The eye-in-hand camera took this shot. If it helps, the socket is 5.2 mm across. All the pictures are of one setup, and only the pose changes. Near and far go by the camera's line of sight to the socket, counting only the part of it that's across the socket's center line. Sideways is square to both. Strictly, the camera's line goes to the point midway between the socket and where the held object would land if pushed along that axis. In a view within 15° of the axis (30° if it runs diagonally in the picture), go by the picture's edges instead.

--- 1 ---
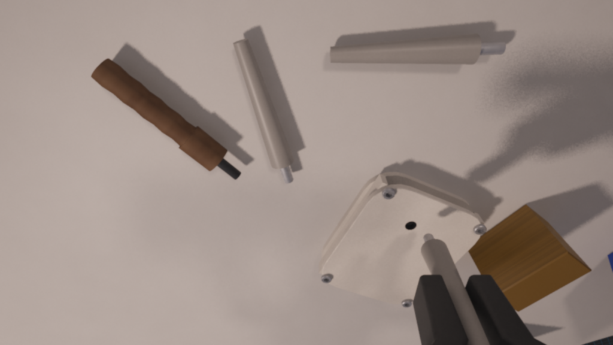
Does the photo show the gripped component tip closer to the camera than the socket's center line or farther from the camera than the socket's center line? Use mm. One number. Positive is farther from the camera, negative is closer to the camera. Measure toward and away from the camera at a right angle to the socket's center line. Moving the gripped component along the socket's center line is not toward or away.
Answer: -0.7
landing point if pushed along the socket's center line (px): x=421, y=221
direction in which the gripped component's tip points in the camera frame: [0.11, -0.33, 0.94]

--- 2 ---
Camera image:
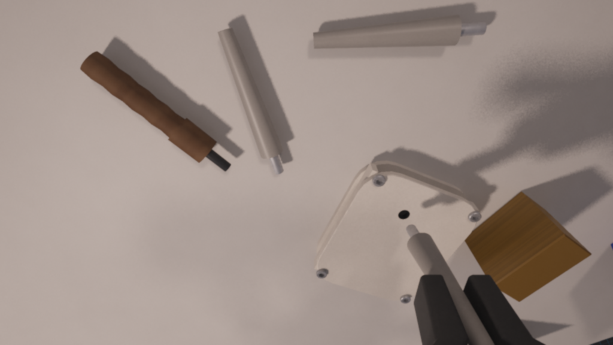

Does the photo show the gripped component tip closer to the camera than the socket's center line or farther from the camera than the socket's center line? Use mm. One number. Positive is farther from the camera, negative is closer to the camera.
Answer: -1.0

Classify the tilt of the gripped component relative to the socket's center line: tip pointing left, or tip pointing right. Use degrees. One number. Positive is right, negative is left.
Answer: -6
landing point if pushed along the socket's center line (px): x=404, y=212
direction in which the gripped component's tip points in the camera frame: [-0.08, -0.45, 0.89]

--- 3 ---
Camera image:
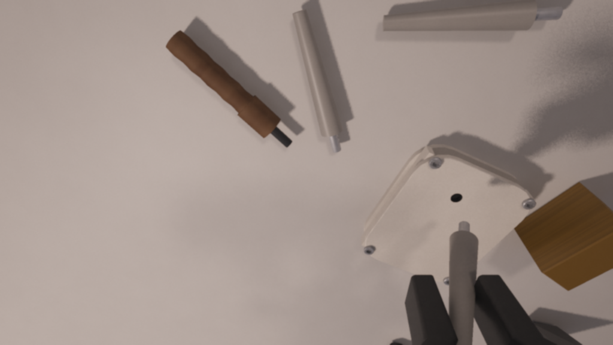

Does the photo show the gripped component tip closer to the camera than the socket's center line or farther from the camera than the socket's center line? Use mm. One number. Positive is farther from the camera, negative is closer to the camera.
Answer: -2.6

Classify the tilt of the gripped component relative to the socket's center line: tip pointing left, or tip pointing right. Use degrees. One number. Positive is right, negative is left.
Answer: +15
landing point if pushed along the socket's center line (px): x=451, y=195
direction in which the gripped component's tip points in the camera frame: [0.39, -0.50, 0.77]

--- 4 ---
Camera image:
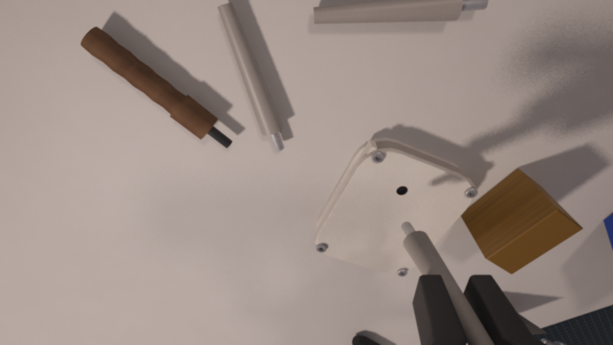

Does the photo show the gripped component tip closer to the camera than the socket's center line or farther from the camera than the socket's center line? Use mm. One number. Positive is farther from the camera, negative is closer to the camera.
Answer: +2.5

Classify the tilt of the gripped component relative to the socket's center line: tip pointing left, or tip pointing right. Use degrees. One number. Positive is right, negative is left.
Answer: -9
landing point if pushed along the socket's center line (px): x=395, y=197
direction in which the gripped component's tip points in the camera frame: [-0.13, -0.48, 0.87]

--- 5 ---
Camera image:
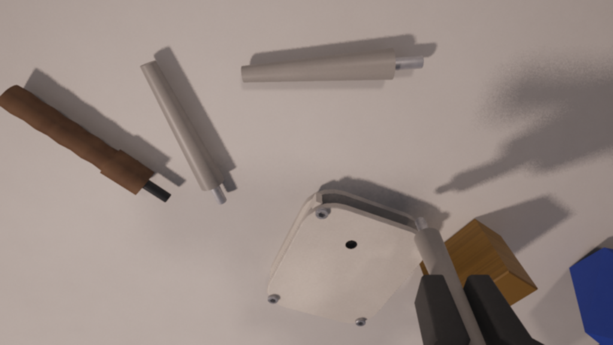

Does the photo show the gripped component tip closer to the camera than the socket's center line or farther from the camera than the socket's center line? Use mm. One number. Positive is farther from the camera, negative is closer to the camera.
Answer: -4.9

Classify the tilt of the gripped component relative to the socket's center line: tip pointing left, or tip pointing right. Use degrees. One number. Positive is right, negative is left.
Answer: 0
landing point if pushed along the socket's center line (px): x=419, y=220
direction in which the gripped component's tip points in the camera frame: [0.00, -0.54, 0.84]

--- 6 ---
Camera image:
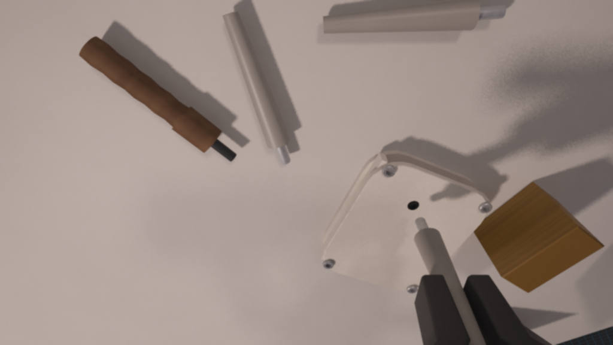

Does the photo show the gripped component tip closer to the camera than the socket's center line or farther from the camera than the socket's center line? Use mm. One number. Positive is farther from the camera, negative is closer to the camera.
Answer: 0.0

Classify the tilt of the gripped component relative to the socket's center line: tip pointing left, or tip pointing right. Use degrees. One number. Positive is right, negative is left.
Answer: 0
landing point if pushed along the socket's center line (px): x=413, y=205
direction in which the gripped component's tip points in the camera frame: [0.00, -0.54, 0.84]

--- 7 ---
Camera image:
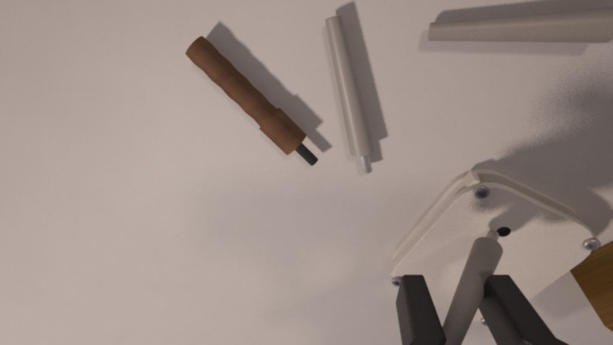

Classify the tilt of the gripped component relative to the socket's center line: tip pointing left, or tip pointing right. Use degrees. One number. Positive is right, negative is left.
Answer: +22
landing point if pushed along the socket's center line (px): x=491, y=231
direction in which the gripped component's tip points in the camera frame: [0.60, -0.41, 0.69]

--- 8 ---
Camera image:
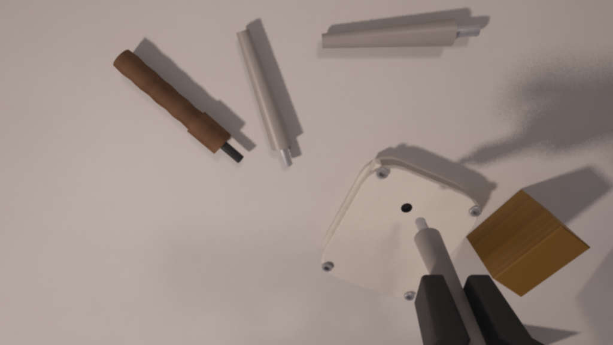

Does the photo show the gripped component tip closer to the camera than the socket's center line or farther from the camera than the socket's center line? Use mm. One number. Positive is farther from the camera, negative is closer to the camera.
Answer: -4.3
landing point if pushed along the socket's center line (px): x=409, y=199
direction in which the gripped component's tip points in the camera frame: [0.00, -0.54, 0.84]
